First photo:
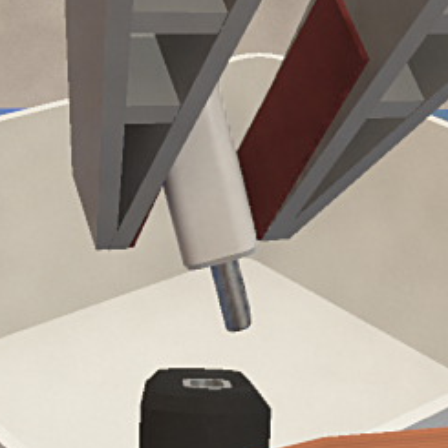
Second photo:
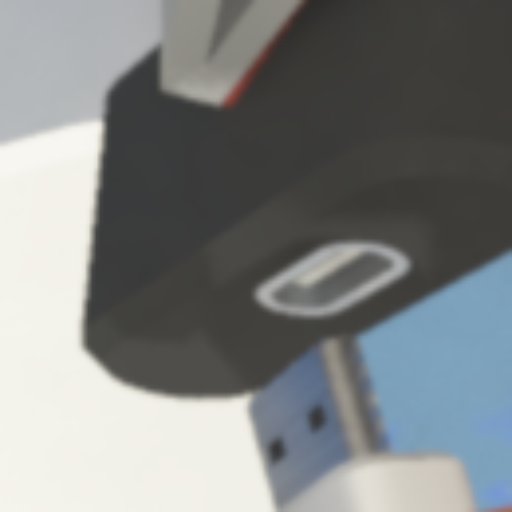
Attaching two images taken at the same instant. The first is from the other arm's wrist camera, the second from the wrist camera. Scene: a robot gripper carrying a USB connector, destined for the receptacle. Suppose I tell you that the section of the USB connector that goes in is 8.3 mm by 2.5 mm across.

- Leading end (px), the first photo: (239, 321)
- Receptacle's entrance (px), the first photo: (206, 383)
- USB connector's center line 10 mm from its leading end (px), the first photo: (213, 221)
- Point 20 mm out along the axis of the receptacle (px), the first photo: (214, 179)
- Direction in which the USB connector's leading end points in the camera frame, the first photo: [0.28, 0.91, 0.31]
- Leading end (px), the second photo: (300, 370)
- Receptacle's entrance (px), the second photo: (331, 279)
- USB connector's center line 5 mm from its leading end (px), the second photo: (327, 466)
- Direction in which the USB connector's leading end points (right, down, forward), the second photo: [-0.23, -0.92, 0.31]
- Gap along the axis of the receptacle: 6 mm
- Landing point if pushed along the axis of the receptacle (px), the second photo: (310, 248)
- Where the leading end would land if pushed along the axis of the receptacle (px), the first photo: (236, 386)
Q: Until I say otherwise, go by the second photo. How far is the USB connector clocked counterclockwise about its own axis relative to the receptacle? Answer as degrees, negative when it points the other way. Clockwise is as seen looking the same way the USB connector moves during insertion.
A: -3
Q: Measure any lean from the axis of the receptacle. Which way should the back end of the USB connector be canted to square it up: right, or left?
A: It should be canted left.
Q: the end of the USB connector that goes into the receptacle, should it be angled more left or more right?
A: right
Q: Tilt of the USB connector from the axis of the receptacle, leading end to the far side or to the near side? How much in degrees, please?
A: 1° to the far side
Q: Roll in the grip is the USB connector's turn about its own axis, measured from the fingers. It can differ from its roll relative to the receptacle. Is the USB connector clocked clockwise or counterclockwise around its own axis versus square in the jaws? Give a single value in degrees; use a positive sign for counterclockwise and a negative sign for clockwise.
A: -28
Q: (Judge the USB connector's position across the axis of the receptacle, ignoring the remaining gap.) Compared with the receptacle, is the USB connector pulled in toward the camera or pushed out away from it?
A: Pulled in
